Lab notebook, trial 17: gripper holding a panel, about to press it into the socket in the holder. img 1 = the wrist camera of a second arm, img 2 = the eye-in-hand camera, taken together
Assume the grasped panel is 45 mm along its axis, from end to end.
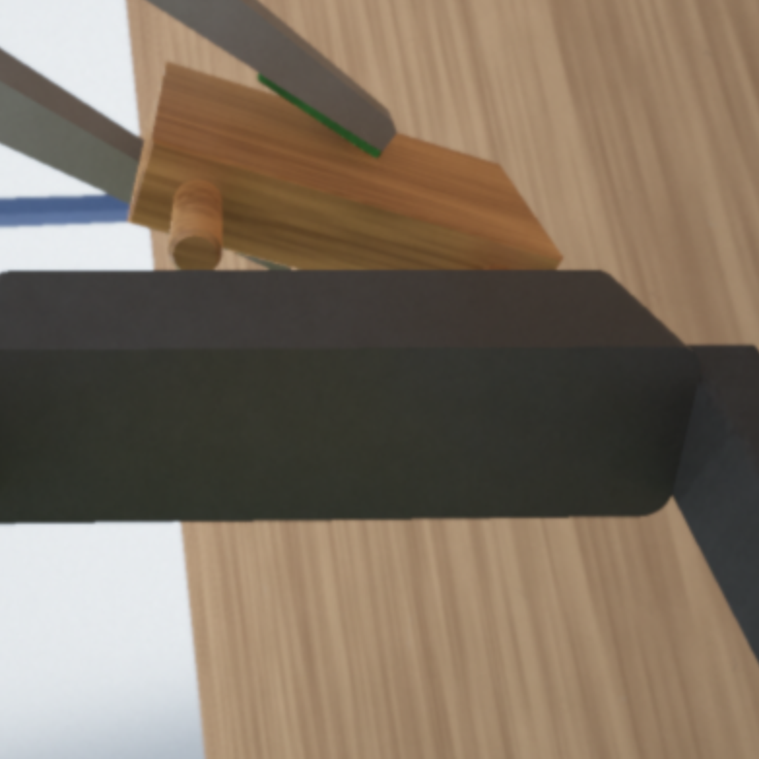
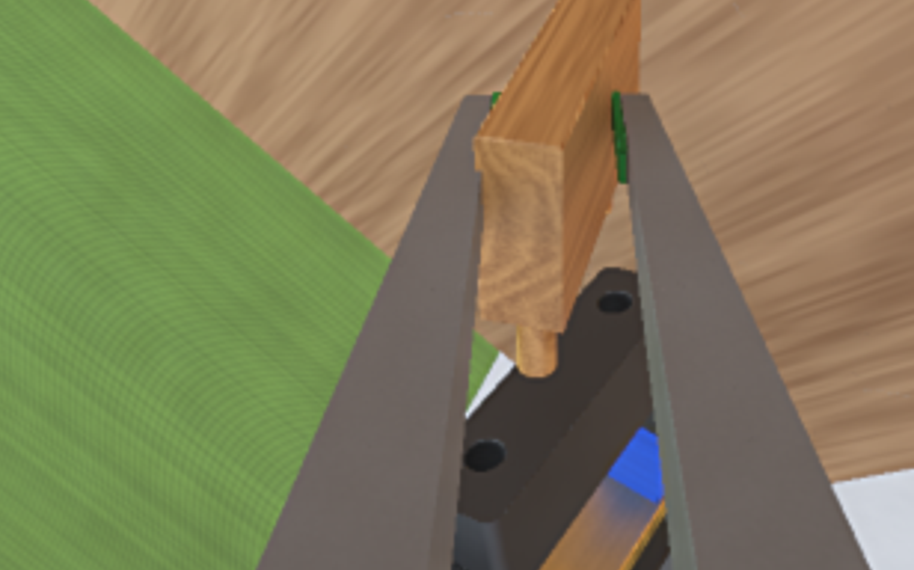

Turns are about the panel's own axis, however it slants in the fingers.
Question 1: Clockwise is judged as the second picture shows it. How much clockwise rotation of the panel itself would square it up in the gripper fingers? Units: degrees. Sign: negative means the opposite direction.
-15

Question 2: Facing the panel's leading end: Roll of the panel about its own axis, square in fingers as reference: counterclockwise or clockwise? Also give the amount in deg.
15 deg counterclockwise

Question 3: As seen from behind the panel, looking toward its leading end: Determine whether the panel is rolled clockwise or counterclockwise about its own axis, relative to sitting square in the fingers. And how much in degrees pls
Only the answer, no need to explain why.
15 deg clockwise
